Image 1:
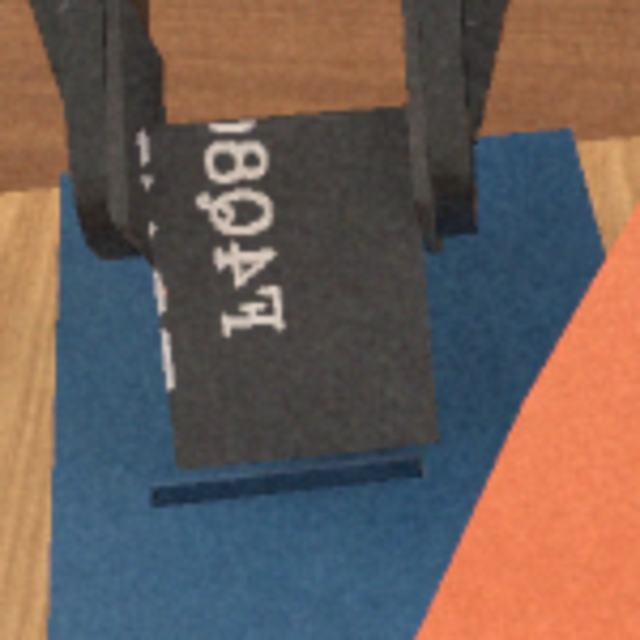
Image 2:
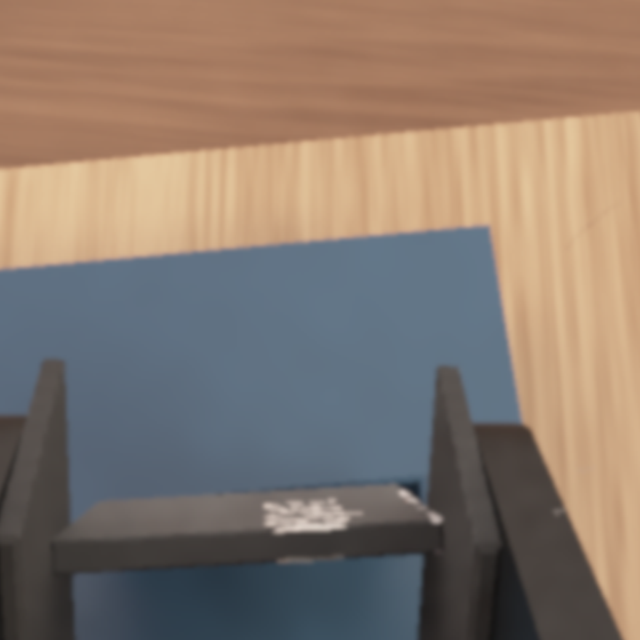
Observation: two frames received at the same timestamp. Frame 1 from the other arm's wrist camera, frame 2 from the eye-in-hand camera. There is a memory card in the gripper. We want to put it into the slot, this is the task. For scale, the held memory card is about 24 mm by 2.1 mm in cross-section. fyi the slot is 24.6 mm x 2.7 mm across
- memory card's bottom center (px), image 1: [309, 453]
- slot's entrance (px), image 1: [289, 479]
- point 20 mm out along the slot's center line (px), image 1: [272, 314]
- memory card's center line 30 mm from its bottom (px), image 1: [278, 139]
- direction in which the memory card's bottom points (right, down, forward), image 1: [0.05, 0.97, 0.26]
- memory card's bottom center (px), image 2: [248, 505]
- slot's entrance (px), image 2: [274, 508]
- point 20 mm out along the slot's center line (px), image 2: [267, 420]
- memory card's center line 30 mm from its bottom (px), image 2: [247, 543]
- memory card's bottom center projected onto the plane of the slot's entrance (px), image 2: [249, 515]
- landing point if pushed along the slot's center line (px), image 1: [311, 474]
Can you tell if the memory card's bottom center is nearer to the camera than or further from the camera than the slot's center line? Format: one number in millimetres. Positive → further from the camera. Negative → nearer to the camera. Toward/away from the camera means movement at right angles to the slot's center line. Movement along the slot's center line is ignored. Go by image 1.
0.4
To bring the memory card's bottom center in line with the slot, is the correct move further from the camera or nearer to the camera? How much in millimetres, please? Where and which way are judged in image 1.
nearer, 0.4 mm
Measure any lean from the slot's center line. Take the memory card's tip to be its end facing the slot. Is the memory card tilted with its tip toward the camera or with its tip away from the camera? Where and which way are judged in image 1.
It's tilted 22.9° with its tip toward the camera.
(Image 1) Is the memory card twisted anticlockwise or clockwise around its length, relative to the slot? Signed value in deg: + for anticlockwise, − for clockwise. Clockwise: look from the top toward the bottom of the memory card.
-1.9
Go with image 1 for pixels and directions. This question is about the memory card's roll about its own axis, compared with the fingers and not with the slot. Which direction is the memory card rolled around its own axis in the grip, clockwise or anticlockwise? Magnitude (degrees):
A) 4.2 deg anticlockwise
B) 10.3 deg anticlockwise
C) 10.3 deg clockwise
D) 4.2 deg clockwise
A
